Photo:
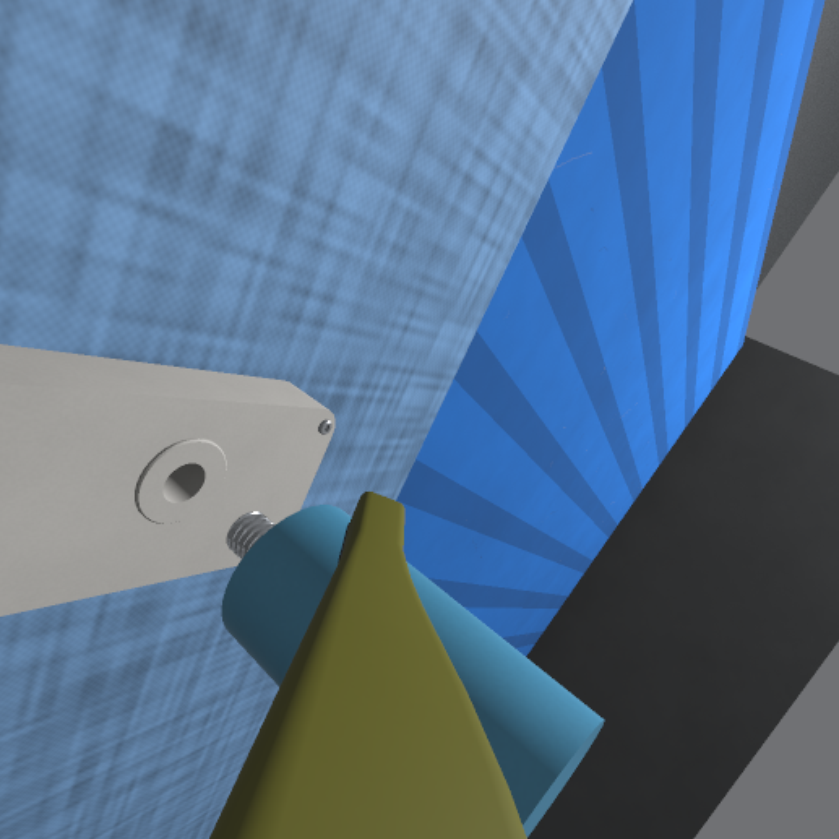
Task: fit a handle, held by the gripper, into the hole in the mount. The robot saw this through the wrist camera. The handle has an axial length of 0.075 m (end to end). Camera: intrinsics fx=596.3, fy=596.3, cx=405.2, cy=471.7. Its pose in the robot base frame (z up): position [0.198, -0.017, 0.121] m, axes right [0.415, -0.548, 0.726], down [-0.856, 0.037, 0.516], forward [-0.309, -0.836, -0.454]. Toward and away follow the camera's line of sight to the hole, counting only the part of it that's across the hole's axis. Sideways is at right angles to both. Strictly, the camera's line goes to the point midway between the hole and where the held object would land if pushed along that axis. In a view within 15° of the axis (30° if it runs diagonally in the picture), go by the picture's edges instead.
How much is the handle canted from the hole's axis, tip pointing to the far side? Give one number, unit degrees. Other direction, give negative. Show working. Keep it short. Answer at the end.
If it were straight, the handle would be seen about 55° from end-on
It's seen about 52° from end-on
Its tail end leans 55 - 52 = 3° to the near side, so its tip points to the far side
Final answer: 3
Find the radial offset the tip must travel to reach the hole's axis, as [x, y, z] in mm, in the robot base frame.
[-5.6, -4.8, 0.0]
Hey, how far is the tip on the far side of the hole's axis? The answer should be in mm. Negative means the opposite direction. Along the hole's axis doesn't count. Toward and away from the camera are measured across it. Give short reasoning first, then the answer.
Tip at (245, 530), hole at (184, 483)
Gap along the axis ≈ 27.2 mm
Pushed straight in, it lands at (173, 463)
Its miss has a component of 21.7 px to the near side
Scale that way ≈ 3.01 px/mm
Offset = 21.7 / 3.01 = 7.2 mm
Final answer: -7.2
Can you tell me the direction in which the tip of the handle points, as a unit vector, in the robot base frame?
[-0.03, -0.04, -1.00]
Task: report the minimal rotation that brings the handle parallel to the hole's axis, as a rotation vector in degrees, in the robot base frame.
[2, -2, 0]
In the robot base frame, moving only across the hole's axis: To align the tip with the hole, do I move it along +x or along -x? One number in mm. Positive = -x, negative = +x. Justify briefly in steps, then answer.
Move toward the bottom of the picture ≈ 1.6 mm, along [-0.80, 0.60, 0.00]
Move to the far side ≈ 7.2 mm, along [-0.60, -0.80, 0.00]
x: 1.6 × -0.8 + 7.2 × -0.6 = -5.6 mm
Final answer: 5.6
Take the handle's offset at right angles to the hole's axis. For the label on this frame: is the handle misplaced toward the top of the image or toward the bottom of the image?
Top
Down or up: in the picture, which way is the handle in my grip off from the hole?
up
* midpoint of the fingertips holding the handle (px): (338, 603)
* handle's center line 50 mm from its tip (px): (420, 692)
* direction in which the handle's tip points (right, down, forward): [-0.72, -0.49, 0.50]
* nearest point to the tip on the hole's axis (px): (254, 548)
